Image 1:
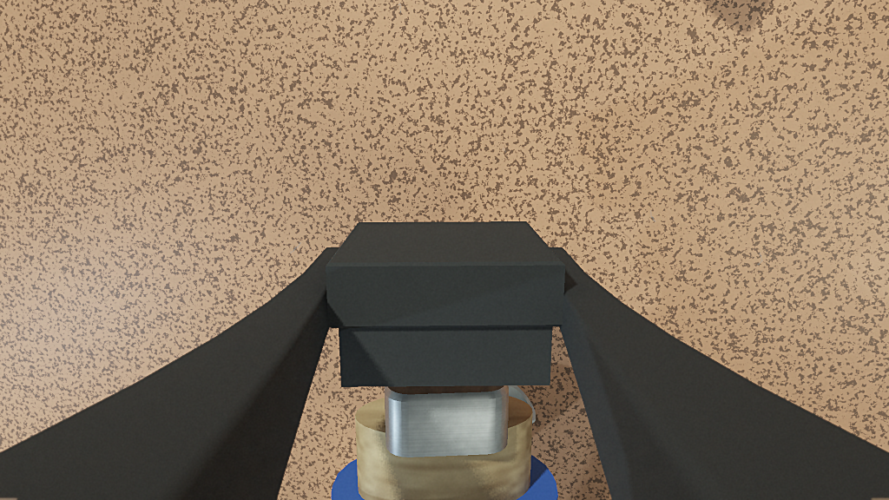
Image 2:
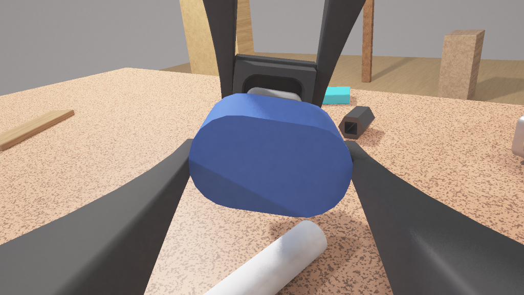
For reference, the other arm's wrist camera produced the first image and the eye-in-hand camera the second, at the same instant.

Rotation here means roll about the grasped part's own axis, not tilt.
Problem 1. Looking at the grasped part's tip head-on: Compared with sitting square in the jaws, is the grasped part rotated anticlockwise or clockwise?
Anticlockwise
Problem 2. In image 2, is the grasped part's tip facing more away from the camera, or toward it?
Away
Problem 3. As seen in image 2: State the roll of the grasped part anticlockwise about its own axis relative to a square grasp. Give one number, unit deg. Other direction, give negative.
-8.3
